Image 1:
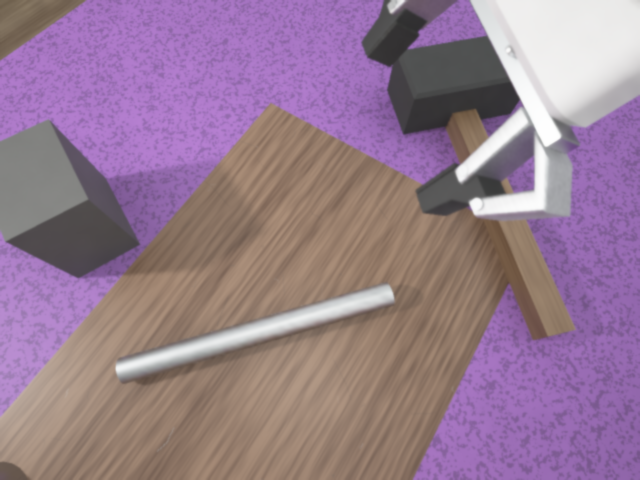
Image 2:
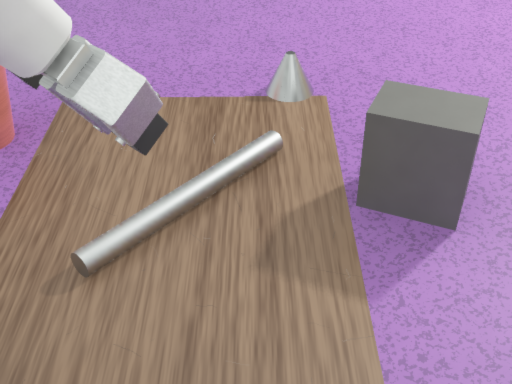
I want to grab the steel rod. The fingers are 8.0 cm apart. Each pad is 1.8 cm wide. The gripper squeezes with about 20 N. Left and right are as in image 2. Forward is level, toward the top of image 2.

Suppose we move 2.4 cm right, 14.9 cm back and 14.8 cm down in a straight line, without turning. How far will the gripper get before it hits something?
About 13.4 cm
